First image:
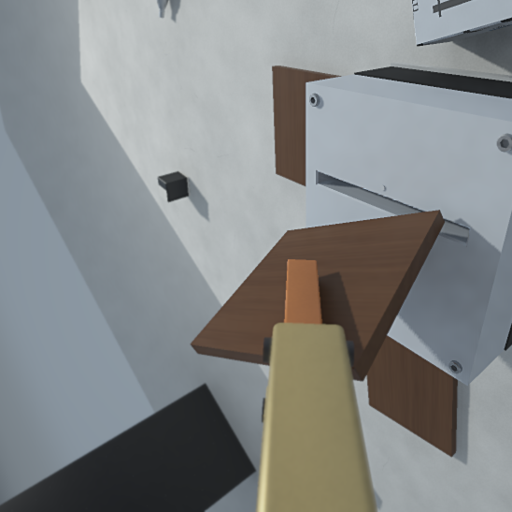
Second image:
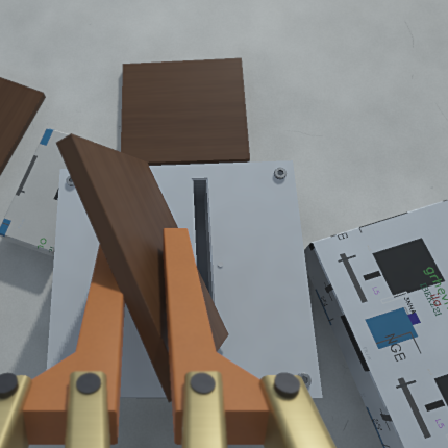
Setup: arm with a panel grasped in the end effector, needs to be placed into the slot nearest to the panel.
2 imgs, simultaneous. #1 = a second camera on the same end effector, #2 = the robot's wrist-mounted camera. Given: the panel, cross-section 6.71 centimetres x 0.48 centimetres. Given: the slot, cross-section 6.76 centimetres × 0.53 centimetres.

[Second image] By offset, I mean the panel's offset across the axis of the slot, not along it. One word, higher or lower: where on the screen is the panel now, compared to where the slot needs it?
higher
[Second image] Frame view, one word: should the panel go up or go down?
down
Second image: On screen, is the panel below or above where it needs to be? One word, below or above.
above
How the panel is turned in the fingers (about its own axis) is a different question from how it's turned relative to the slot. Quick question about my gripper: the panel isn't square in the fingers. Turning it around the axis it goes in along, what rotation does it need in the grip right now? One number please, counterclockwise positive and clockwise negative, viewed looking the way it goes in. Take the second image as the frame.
-26°
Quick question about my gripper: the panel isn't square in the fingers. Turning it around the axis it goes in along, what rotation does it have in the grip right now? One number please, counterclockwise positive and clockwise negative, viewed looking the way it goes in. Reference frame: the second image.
26°
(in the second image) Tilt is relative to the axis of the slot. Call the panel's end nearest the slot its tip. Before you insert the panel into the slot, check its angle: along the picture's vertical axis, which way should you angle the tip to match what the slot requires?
Down
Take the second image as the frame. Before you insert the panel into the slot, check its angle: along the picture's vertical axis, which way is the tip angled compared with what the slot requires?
Up
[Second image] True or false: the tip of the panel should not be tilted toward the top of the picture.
True
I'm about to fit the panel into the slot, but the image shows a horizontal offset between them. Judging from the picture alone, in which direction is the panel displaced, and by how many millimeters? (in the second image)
Left, 8.2 mm.
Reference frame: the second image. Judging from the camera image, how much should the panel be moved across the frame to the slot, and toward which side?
8.2 mm toward the right
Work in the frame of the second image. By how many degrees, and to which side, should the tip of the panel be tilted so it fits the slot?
14° to the left
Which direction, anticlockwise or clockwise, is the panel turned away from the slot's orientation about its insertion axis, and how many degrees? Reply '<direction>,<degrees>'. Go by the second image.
anticlockwise,22
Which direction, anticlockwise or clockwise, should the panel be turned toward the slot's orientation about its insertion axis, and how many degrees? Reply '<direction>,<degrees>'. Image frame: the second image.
clockwise,22
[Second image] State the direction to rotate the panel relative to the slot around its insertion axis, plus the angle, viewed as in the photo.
clockwise, 22°
